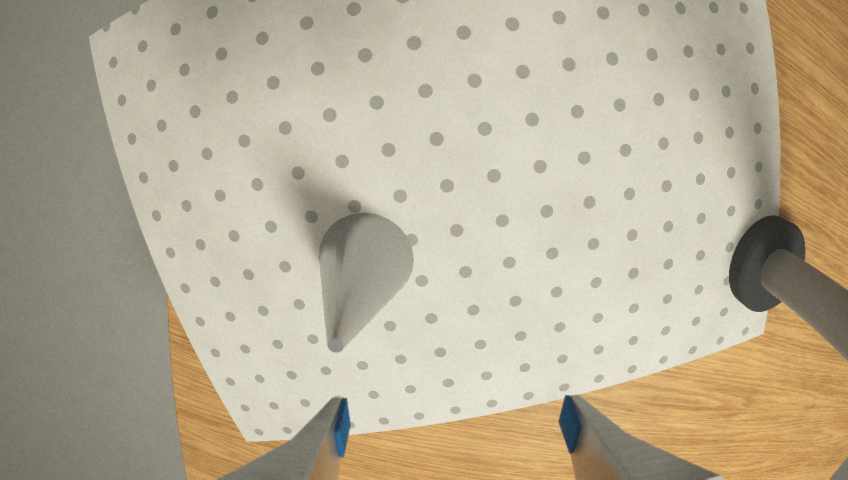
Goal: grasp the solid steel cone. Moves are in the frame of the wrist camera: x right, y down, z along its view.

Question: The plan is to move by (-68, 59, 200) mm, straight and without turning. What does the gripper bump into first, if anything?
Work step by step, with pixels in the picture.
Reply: Path of the gripper's tip: (456, 413) to (356, 383)
Height above the table: 177 mm to 11 mm
Nothing is in the way.
Answer: Nothing

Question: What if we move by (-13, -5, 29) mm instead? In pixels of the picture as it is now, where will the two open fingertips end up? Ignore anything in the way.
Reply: (330, 374) and (513, 375)

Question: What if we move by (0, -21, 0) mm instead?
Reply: (346, 355) and (565, 353)
